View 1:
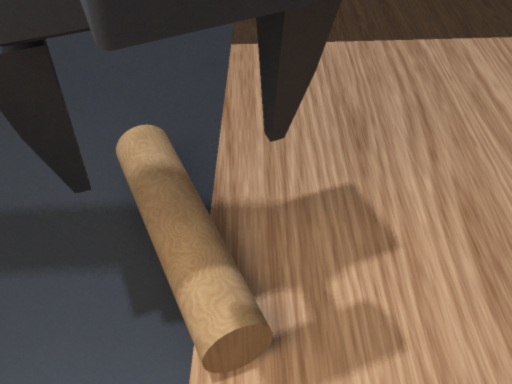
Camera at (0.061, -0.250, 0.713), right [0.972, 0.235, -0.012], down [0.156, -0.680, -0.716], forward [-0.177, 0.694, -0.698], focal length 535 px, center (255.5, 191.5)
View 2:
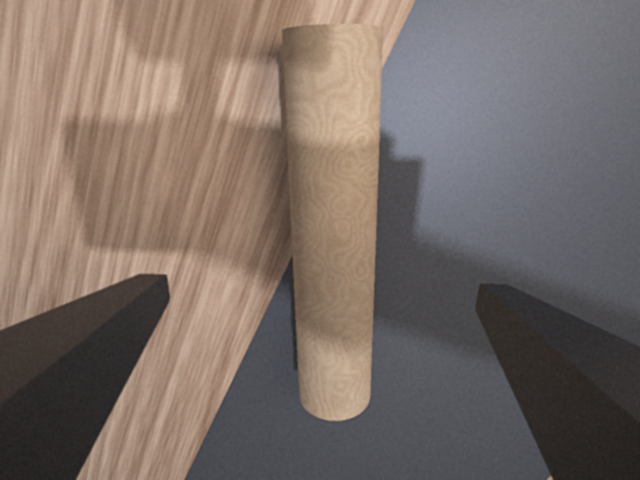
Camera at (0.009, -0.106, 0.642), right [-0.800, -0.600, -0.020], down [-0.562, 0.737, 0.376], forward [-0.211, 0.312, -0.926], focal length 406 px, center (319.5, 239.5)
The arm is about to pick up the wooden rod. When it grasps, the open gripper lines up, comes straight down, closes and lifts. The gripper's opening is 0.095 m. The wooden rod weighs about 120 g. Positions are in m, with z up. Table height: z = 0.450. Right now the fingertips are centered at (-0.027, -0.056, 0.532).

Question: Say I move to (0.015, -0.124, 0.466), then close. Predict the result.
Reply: It's held firmly, and lifts cleanly.

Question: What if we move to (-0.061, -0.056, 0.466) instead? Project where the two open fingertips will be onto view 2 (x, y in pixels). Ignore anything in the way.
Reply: (281, 257) and (480, 263)

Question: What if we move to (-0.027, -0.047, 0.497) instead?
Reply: (190, 259) and (430, 266)

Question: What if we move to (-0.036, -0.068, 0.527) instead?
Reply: (217, 265) and (520, 274)

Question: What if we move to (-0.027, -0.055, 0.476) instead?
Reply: (214, 225) and (432, 232)
